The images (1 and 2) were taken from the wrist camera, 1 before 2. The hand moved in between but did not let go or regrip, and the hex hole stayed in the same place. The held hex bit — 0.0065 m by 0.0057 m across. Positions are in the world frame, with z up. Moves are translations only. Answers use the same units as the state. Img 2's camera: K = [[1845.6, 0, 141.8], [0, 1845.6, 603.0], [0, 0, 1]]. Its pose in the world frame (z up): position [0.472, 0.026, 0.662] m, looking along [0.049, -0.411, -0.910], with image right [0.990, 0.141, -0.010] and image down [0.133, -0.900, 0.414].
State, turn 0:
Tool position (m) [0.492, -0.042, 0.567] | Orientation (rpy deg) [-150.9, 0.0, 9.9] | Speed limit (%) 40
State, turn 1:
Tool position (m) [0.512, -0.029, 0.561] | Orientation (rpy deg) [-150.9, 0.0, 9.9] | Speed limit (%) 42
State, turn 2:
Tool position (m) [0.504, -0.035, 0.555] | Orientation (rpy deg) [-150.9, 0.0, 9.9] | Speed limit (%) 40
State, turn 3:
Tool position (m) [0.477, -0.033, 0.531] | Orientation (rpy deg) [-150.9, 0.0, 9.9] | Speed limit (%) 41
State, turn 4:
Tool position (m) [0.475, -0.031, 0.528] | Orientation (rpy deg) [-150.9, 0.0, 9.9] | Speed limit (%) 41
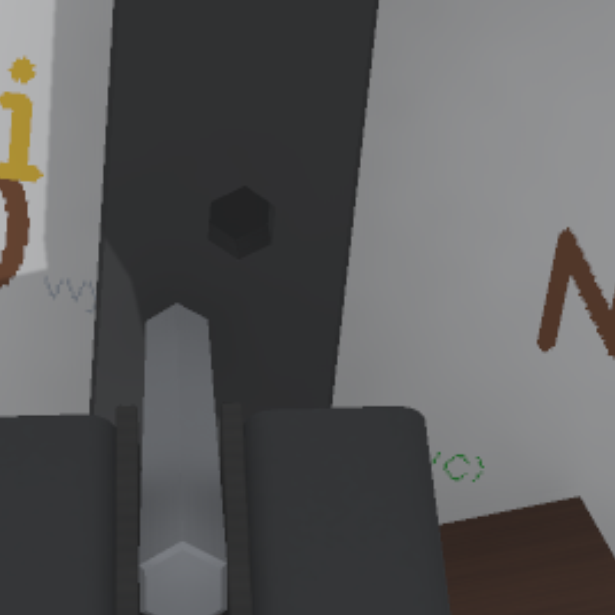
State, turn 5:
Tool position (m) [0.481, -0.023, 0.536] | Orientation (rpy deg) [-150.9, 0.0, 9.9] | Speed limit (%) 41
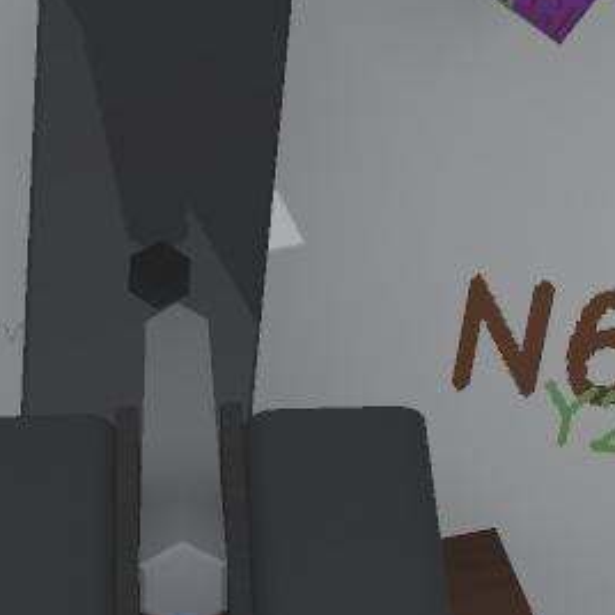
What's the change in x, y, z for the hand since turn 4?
[0.006, 0.008, 0.008]
